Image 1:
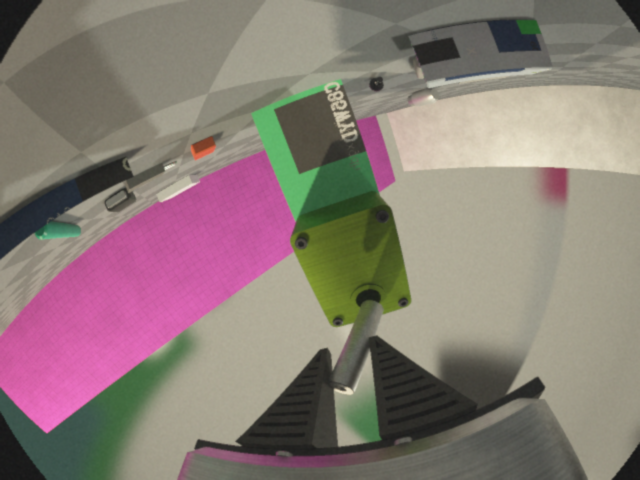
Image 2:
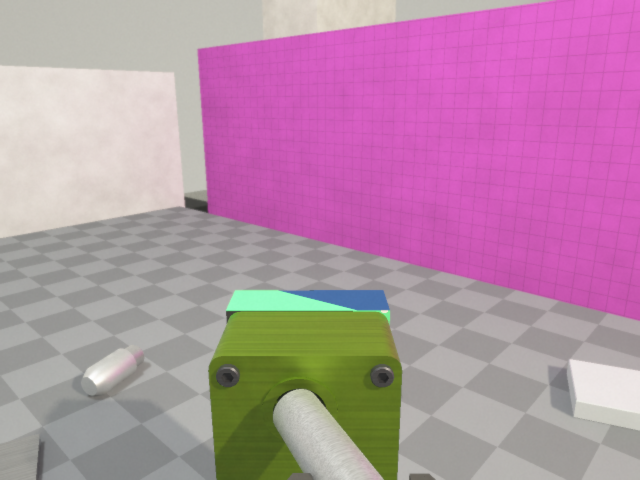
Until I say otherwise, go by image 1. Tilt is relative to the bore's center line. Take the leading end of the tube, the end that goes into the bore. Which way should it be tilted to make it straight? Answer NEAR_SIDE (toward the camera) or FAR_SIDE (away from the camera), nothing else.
FAR_SIDE

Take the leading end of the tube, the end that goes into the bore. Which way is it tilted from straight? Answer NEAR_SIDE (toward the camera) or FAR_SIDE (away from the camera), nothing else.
NEAR_SIDE

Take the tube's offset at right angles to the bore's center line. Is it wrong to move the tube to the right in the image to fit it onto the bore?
Yes

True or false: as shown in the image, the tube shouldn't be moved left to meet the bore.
False

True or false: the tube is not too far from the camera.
False

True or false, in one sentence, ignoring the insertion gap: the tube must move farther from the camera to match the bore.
False, it must not move farther from the camera.

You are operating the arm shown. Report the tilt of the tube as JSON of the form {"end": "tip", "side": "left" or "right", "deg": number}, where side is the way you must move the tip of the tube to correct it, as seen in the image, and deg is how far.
{"end": "tip", "side": "left", "deg": 25.2}

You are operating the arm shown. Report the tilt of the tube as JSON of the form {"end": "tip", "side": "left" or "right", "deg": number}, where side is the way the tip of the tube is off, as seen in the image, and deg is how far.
{"end": "tip", "side": "right", "deg": 25.2}
